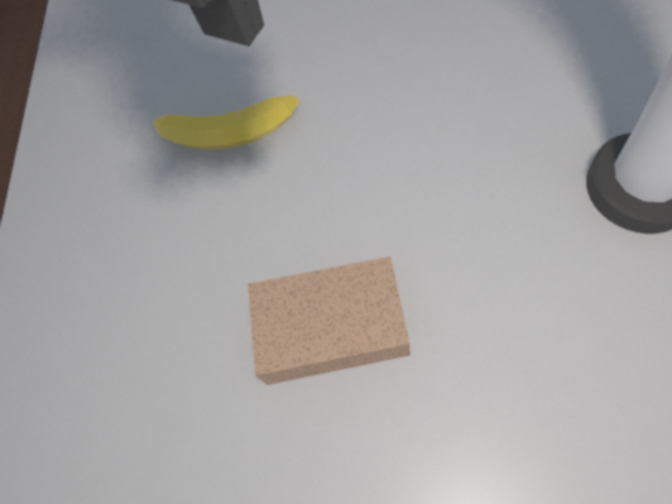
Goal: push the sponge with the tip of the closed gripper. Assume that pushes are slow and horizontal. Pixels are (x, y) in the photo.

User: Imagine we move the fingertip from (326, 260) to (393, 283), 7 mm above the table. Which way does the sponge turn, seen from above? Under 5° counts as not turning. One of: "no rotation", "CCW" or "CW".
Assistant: CW
